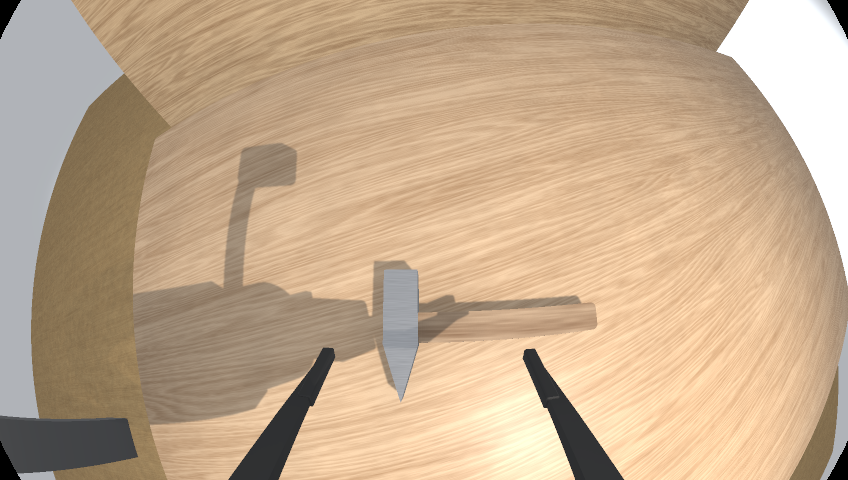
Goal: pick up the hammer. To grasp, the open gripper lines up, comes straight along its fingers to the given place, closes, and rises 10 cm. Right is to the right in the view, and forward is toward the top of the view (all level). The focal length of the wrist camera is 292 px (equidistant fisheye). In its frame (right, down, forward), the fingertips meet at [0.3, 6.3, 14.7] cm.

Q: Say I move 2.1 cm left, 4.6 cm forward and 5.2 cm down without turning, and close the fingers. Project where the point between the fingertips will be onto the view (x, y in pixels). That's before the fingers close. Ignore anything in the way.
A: [399, 290]

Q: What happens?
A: The fingers miss it, and close on air.

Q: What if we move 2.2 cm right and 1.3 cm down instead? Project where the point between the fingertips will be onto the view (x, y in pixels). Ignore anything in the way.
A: [466, 355]

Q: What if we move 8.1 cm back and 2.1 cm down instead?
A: [428, 476]
